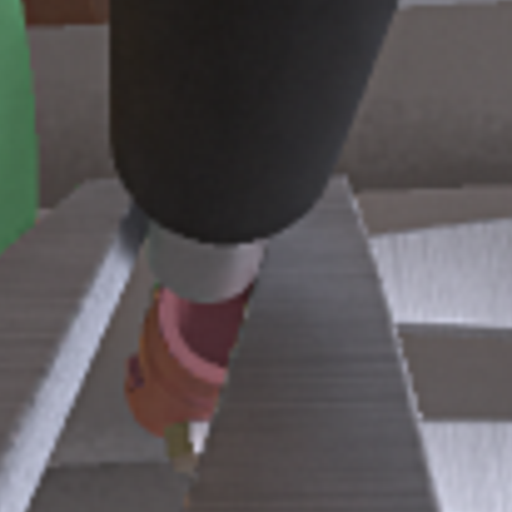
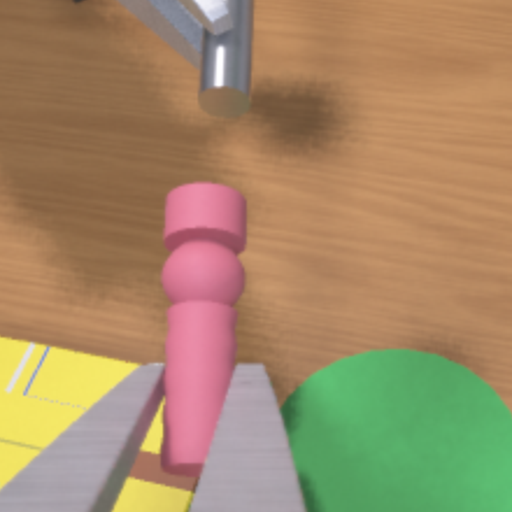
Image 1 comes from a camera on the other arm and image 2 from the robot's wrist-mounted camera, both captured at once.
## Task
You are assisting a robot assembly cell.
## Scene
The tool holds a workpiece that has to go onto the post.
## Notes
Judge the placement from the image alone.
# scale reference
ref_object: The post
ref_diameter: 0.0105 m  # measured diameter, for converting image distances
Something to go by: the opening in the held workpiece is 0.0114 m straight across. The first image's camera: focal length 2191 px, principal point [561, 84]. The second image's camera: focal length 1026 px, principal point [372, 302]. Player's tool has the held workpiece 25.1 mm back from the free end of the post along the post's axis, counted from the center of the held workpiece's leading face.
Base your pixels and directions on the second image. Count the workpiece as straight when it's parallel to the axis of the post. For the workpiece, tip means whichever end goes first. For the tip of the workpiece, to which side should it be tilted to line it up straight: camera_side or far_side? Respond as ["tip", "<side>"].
["tip", "far_side"]
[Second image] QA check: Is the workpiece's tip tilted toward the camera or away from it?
The tip is tilted 5° toward the camera.
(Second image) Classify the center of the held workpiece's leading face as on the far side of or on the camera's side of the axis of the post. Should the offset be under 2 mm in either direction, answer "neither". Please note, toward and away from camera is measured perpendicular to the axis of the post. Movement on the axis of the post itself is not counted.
Camera's side
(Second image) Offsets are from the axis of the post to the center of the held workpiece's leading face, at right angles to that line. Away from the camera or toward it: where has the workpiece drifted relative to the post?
Toward it
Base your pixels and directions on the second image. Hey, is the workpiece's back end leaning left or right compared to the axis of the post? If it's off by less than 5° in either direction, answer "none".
none
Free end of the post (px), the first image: [206, 243]
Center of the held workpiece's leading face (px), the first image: [232, 311]
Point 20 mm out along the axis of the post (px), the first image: [198, 287]
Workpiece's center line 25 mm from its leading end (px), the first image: [202, 354]
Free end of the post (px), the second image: [224, 102]
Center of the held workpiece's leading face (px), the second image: [206, 200]
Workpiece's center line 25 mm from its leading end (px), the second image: [202, 326]
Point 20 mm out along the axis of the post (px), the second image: [219, 187]
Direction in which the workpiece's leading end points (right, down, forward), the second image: [-0.02, -0.93, 0.36]
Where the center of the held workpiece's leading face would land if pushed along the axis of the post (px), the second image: [213, 92]
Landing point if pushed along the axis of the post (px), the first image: [247, 259]
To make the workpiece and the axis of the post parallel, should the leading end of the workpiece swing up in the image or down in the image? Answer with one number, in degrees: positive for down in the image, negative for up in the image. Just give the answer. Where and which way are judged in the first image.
0
